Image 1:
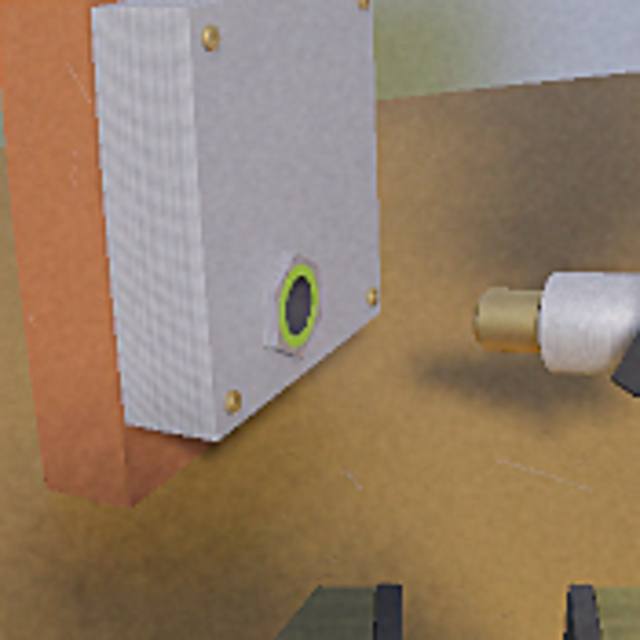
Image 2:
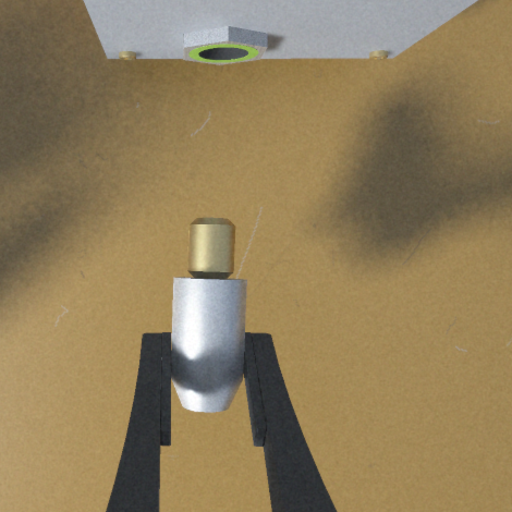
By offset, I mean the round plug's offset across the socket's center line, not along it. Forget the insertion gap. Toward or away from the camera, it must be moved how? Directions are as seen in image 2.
Away from the camera
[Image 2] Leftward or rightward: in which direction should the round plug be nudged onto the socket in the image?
Rightward
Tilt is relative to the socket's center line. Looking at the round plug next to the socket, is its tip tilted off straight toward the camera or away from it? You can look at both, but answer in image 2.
Its tip is tilted off away from the camera.
